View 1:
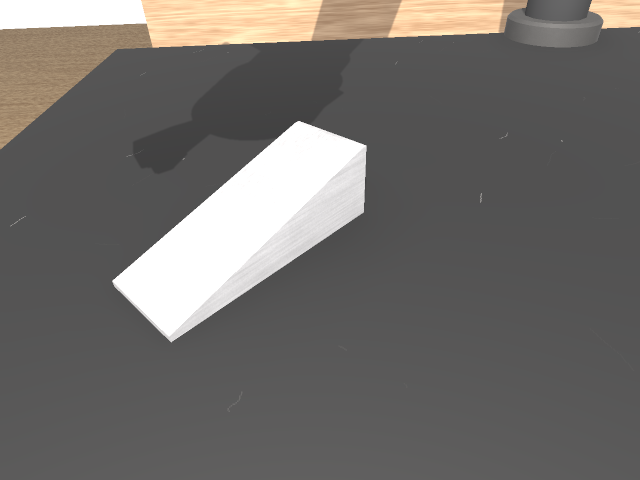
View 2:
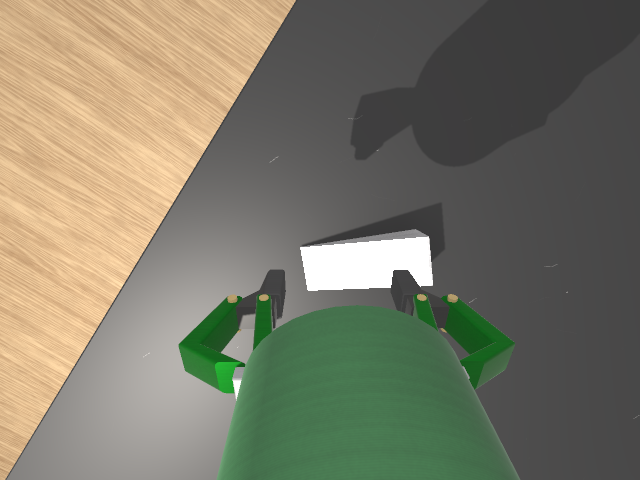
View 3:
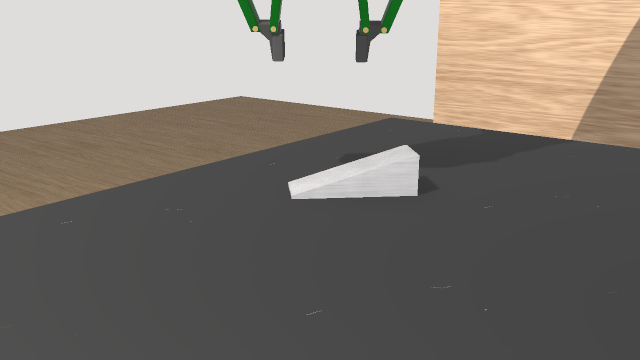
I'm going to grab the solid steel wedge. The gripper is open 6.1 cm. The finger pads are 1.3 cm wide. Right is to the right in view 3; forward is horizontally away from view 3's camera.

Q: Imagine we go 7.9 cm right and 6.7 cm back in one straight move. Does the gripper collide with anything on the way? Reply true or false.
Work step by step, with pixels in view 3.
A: Path of the gripper's tip: (320, 58) to (425, 66)
Height above the table: 11.2 cm to 11.2 cm
Nothing is in the way.
Answer: false
